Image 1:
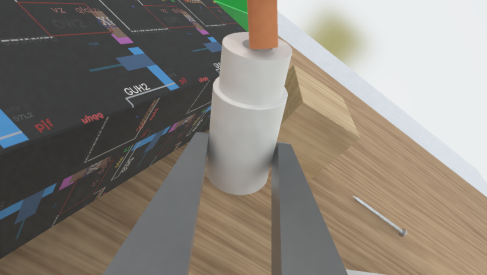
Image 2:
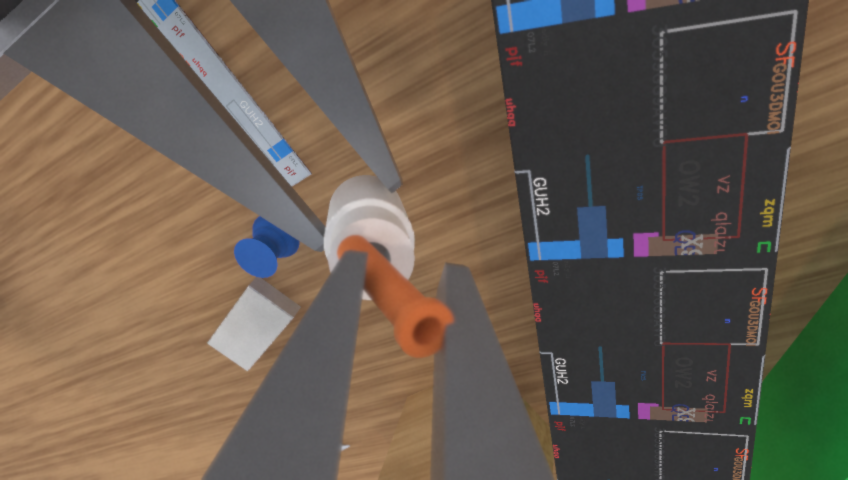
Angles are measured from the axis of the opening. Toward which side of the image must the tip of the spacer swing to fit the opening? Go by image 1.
Left
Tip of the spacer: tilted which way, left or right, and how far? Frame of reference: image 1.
12° to the right
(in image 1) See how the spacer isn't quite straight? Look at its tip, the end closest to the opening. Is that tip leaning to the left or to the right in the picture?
Right
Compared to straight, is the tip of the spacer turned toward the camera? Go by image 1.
Yes
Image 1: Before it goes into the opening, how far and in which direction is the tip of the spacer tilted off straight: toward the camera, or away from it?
16° toward the camera
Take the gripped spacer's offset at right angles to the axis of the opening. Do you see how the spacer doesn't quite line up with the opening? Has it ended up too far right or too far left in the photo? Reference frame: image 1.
It's ended up too far right.
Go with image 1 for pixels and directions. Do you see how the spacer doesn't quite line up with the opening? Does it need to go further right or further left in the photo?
It needs to go further left.
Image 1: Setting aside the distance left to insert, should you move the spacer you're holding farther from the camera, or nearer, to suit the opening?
Farther
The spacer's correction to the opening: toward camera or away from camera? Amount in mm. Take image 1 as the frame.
Away from camera, 4 mm.
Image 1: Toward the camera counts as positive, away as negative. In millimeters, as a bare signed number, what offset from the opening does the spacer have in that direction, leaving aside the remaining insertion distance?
4
